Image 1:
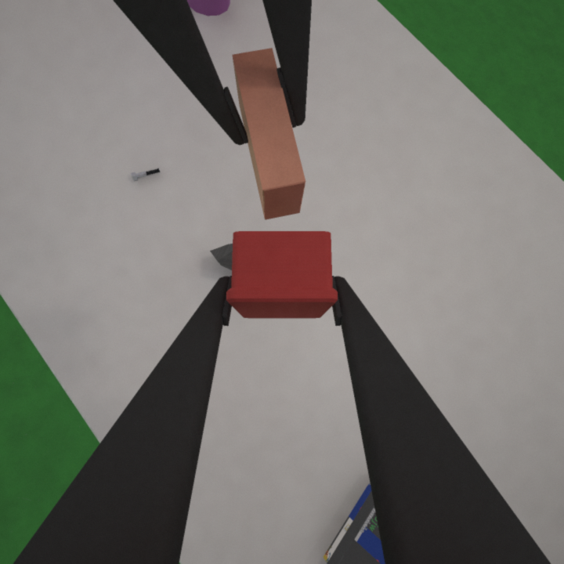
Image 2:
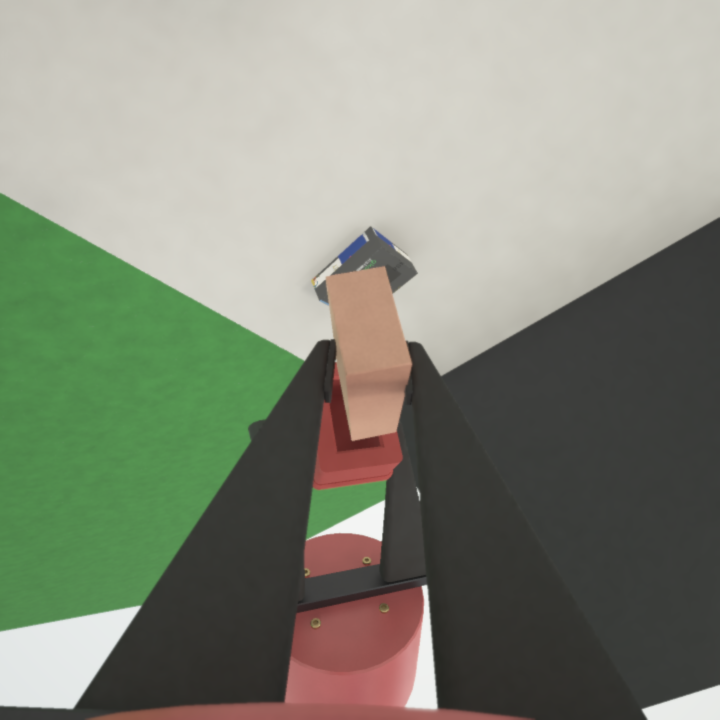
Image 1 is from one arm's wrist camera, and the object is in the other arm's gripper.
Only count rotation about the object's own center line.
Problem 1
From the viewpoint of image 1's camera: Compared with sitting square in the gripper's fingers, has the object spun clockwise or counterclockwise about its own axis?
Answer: Clockwise
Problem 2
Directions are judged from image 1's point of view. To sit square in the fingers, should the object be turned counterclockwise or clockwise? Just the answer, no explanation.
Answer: Counterclockwise
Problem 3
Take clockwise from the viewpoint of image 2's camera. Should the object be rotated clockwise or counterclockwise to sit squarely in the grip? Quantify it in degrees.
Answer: 13° clockwise
